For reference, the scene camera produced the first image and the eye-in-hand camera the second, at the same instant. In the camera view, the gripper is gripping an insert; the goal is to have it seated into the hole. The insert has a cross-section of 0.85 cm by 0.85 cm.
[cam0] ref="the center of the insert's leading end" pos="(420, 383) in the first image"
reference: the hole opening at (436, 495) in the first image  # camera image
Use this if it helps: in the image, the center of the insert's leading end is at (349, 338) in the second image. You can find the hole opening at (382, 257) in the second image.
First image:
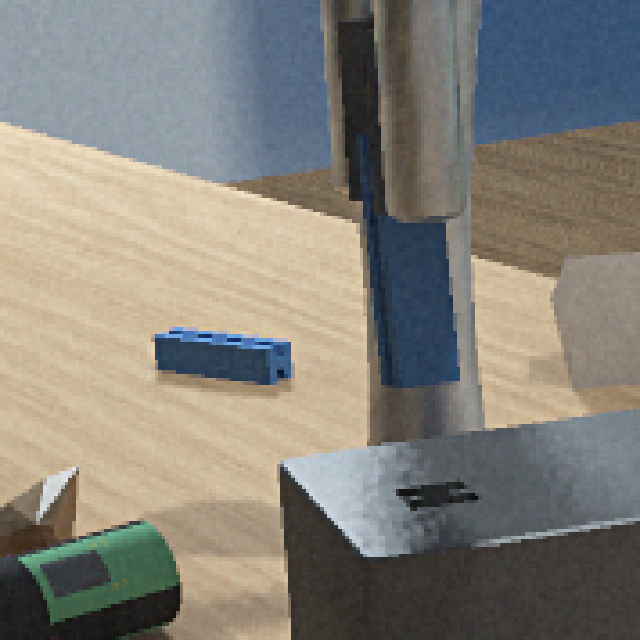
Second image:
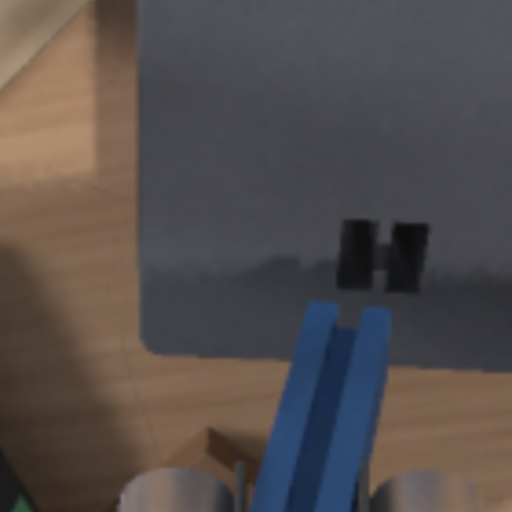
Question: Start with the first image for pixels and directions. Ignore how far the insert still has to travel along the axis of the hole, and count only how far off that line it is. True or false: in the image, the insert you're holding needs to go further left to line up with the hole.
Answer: False

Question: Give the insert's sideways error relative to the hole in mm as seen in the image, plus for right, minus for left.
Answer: -1 mm

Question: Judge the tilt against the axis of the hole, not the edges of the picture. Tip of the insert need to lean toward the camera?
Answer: No

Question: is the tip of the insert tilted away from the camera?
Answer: no

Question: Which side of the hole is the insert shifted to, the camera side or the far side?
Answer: The far side, 4 mm.

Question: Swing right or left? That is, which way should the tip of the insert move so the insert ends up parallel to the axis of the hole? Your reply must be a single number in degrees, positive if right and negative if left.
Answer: -2

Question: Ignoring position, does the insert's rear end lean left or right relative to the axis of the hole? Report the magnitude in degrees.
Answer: 2° left

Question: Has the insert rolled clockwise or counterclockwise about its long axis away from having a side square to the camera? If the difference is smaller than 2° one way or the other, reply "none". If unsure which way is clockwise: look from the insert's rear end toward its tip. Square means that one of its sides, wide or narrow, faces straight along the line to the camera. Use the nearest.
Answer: Counterclockwise

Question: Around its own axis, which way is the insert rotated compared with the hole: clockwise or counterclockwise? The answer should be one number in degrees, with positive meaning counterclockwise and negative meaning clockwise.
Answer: +3

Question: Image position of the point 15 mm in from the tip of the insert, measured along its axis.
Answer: (409, 273)

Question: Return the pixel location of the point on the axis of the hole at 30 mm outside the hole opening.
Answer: (423, 281)

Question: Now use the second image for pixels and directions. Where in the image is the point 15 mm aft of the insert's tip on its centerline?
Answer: (326, 431)

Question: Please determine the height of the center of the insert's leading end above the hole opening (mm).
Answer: 15

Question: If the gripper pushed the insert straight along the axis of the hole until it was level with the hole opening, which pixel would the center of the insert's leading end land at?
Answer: (347, 256)

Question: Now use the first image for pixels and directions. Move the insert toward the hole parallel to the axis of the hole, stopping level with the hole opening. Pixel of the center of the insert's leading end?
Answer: (427, 487)

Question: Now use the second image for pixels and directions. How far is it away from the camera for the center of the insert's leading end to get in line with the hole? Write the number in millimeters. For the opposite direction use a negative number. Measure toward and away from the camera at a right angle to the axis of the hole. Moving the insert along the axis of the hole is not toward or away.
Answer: 0

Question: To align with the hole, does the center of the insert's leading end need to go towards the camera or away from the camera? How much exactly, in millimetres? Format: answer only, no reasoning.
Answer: 0 mm
